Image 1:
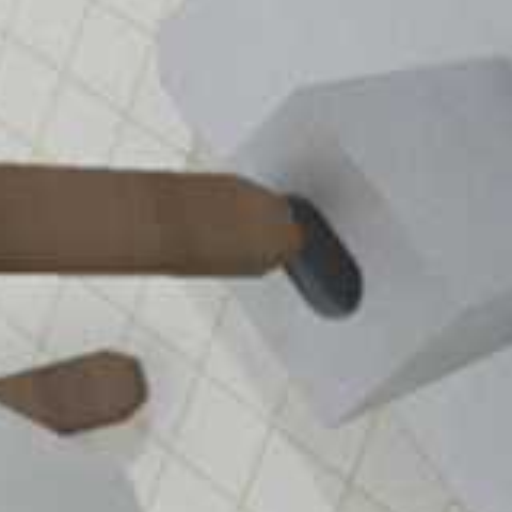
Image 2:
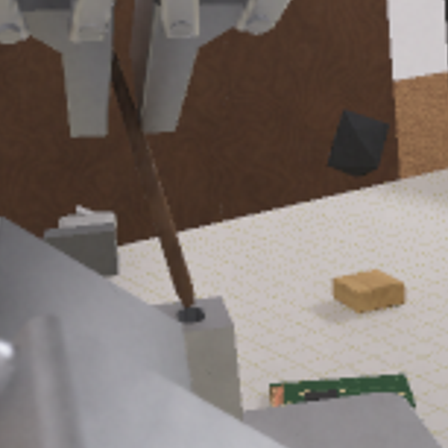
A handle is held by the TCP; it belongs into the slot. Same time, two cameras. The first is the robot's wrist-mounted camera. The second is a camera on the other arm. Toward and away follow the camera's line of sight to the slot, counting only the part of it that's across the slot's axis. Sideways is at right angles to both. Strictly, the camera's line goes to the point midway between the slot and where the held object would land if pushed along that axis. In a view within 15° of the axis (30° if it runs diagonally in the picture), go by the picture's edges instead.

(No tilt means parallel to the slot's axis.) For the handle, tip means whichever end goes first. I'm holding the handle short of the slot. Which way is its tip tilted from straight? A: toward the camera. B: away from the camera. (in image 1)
A
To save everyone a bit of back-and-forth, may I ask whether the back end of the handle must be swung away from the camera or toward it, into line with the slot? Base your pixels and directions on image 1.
Toward
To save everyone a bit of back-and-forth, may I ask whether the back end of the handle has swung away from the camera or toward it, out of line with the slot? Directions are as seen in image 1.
Away
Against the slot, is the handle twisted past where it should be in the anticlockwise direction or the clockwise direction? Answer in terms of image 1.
clockwise
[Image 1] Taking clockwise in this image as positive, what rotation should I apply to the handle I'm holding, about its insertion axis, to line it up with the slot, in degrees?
-5.4°
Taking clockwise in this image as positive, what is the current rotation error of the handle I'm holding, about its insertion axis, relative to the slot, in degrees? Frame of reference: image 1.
+5.4°
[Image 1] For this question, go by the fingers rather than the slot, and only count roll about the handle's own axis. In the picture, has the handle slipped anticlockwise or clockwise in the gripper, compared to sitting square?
clockwise
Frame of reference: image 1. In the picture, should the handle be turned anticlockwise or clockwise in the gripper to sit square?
anticlockwise
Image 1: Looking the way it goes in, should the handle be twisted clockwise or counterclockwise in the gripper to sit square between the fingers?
It should be twisted counterclockwise in the gripper.
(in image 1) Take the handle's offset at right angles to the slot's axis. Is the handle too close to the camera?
No.
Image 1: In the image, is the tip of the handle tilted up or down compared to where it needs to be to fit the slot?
down
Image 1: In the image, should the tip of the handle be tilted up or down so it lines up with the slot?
up
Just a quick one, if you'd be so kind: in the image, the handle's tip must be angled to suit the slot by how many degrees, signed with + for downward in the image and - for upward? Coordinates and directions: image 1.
-13.0°
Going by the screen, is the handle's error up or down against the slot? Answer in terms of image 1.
The error is up on the screen.
